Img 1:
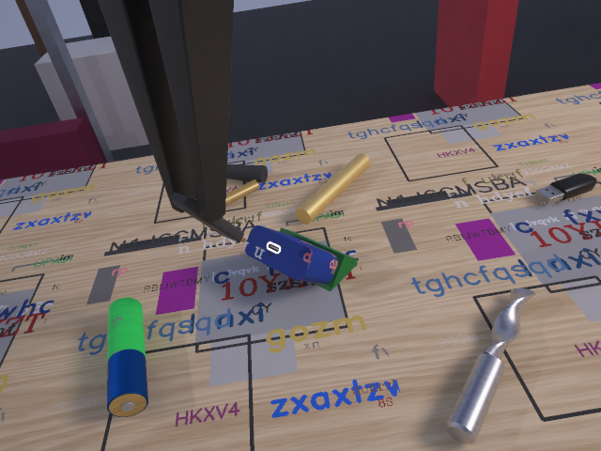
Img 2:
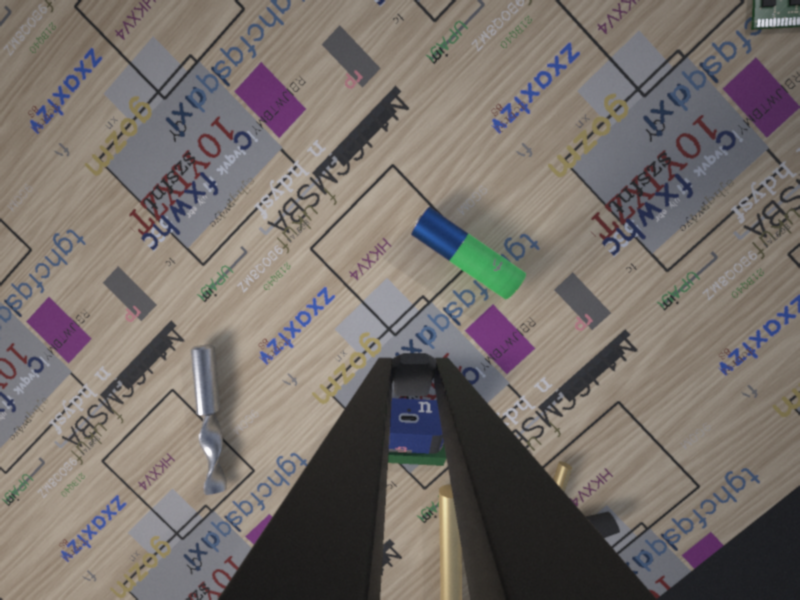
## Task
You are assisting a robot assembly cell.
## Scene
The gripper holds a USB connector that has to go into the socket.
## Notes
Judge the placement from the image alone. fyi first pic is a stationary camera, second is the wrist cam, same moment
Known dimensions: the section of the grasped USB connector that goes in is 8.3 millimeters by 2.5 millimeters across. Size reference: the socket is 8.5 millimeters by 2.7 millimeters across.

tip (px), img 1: [240, 239]
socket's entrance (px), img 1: [273, 247]
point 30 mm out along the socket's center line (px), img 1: [239, 239]
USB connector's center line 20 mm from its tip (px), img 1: [217, 223]
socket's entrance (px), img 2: [408, 418]
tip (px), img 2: [410, 393]
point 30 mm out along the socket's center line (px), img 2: [409, 391]
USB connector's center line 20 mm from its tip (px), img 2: [412, 381]
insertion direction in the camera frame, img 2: [0.00, 0.64, 0.76]
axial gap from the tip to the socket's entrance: 28.7 mm
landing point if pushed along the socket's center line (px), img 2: [409, 418]
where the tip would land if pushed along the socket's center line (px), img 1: [272, 247]
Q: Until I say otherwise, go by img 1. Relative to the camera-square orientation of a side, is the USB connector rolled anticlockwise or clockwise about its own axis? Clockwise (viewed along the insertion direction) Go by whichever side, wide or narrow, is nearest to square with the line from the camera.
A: anticlockwise
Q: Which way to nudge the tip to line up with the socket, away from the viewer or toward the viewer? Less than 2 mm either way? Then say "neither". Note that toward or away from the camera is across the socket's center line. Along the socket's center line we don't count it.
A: neither
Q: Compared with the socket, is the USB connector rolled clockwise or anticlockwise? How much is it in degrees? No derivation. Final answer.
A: anticlockwise, 3 degrees
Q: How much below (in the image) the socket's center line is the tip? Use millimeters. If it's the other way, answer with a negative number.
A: -0.2
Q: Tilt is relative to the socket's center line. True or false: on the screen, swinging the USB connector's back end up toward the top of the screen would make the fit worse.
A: True
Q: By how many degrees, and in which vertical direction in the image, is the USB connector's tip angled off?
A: 13° down
